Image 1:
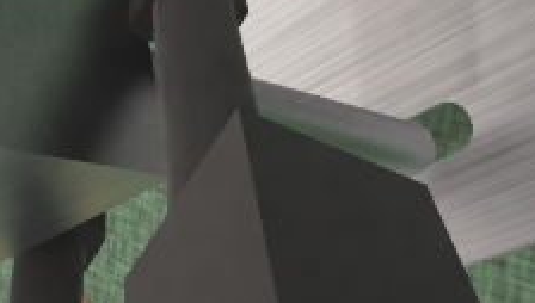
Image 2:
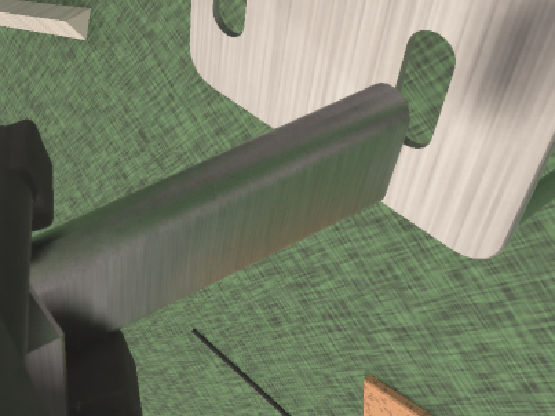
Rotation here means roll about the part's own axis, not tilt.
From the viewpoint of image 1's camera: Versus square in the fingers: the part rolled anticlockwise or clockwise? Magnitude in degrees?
Clockwise, 24.6°
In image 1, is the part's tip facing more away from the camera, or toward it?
Away
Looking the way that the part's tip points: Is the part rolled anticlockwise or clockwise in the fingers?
Clockwise
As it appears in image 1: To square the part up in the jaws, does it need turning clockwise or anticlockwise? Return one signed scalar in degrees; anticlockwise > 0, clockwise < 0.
24.6
